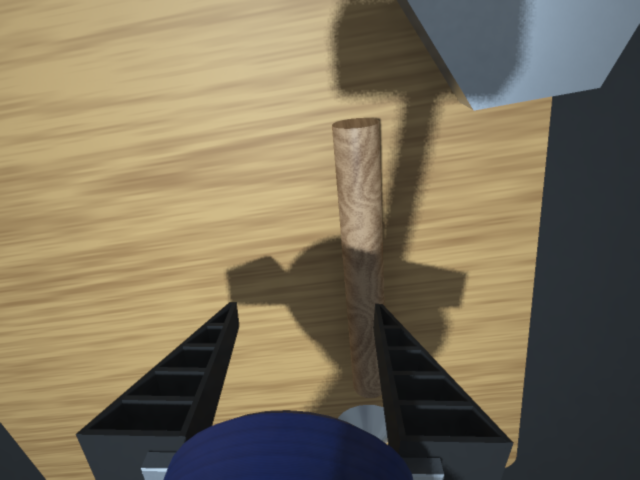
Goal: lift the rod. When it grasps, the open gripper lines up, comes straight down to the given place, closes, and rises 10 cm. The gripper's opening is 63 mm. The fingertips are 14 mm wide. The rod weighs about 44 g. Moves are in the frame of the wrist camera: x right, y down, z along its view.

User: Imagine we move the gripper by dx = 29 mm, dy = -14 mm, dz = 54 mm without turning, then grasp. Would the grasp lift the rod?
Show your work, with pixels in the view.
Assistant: Open fingertips: (305, 274) and (410, 275)
Their height above the table: 8 mm
Way in: clear.
The fingers overlap it by 15 mm from their tips.
Width at the pads: 23 mm
Once gripped, the pads press on it about 5° from head-on.
Weight: about 44 g
Center of mass: (363, 276), 1 mm horizontally from the middle of where it's gripped
The pads can hold that.
Answer: Yes

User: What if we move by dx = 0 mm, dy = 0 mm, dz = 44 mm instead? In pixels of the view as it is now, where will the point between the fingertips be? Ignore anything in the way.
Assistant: (308, 300)

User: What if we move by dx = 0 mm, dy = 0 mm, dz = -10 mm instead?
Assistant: (305, 319)

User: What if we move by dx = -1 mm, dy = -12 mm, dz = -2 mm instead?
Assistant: (302, 289)
